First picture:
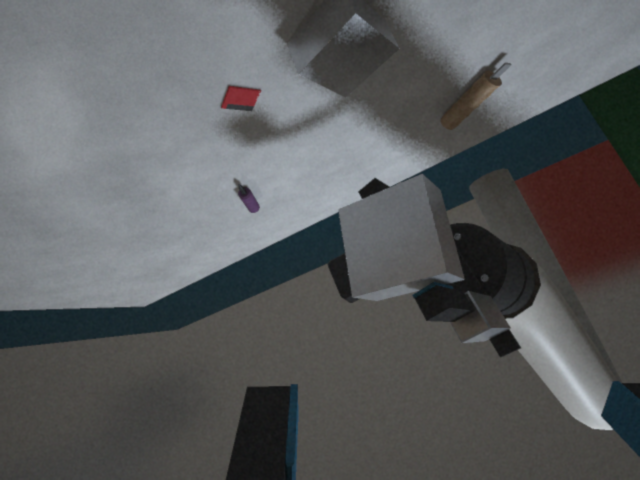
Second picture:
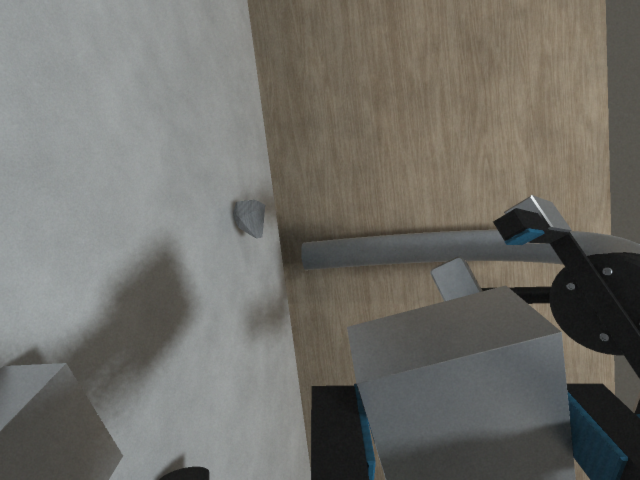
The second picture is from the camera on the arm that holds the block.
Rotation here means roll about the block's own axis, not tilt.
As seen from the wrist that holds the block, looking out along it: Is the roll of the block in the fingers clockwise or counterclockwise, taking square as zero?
Counterclockwise

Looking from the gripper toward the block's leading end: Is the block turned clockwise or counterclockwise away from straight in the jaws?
Counterclockwise

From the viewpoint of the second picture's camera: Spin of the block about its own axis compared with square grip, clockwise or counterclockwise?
Counterclockwise

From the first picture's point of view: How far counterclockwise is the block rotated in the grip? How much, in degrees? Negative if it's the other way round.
-17
